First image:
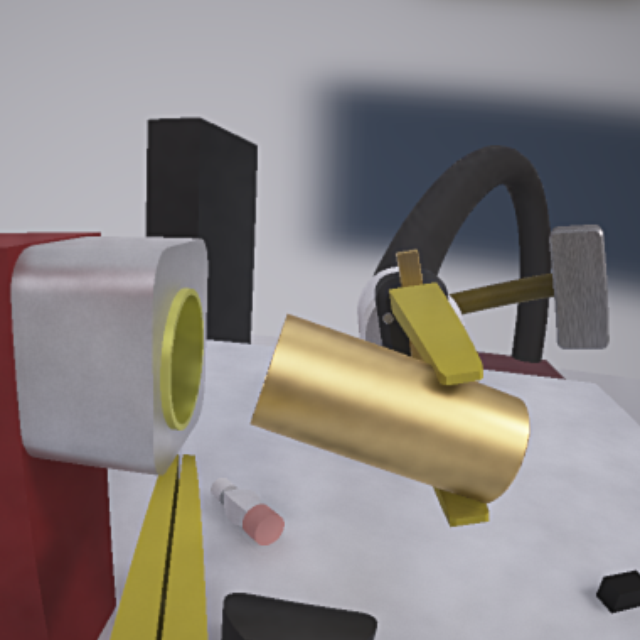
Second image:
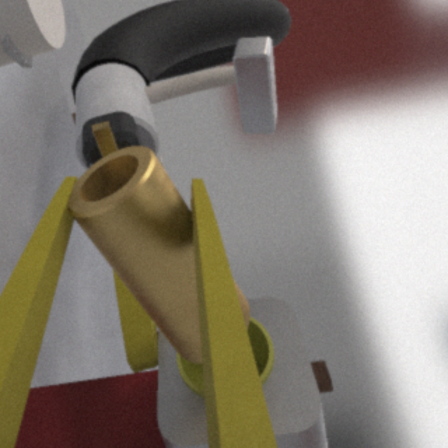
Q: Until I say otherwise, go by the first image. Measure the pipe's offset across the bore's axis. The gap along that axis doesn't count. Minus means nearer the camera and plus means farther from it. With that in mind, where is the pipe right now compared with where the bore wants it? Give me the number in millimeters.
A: +4.7 mm
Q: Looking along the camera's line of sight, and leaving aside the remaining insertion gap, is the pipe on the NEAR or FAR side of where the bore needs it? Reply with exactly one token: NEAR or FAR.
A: FAR
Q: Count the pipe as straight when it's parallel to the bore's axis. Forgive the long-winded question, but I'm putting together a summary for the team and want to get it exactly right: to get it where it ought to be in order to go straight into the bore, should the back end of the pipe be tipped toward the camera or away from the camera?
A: Toward
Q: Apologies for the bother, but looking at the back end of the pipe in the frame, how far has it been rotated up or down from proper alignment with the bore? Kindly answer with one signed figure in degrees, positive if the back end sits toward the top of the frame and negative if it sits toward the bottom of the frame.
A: -14°
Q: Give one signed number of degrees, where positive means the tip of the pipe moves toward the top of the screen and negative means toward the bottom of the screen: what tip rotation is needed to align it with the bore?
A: -14
